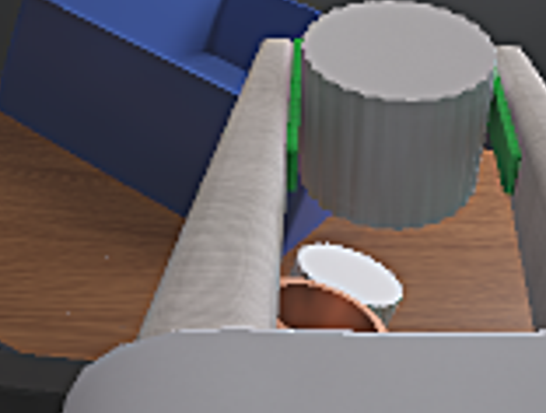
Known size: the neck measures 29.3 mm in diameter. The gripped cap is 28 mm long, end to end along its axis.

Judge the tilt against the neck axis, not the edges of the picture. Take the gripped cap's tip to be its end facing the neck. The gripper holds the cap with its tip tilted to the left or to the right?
The tip is tilted to the right.
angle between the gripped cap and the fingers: 90 degrees
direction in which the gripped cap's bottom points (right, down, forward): [-0.02, 0.86, 0.50]
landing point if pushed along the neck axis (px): (324, 316)
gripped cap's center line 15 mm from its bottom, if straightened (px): (417, 101)
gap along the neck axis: 35.0 mm
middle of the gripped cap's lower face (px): (388, 170)
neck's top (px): (324, 316)
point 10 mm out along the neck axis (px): (342, 277)

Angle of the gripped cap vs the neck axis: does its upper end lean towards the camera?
yes

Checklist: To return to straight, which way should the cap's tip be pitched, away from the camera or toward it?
The tip should be pitched 22° toward the camera.
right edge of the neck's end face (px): (386, 342)
